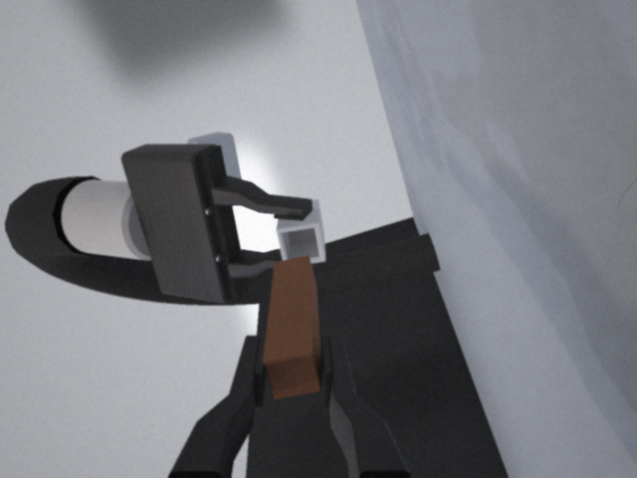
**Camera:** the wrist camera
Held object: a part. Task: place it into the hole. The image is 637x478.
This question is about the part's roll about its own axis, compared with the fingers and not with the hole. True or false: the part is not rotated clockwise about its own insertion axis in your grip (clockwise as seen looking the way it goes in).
True

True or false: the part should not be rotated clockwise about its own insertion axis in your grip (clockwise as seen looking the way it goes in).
False

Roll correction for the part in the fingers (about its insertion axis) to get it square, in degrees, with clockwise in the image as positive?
14°

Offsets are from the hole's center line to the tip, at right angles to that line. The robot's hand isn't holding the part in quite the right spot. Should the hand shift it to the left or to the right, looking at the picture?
It should shift it to the right.

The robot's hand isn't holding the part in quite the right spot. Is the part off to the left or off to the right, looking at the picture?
It's off to the left.

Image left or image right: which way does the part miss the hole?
Image left

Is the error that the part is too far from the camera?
No

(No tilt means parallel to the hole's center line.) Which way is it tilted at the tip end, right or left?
left

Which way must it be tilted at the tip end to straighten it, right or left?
right

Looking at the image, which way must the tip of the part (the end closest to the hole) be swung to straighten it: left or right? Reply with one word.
right
